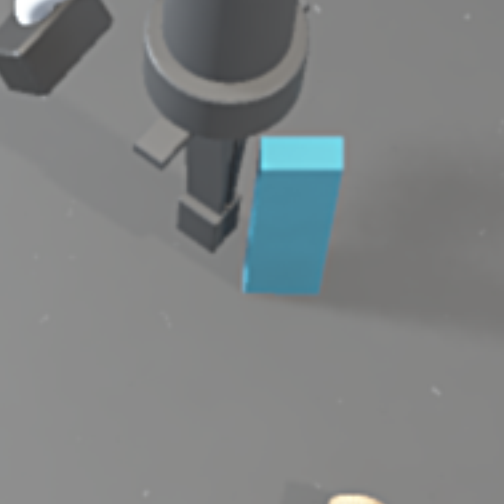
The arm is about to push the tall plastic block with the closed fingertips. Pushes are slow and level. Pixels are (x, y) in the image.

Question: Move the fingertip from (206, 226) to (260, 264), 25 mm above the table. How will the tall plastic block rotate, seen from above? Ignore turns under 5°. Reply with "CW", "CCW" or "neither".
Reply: CCW
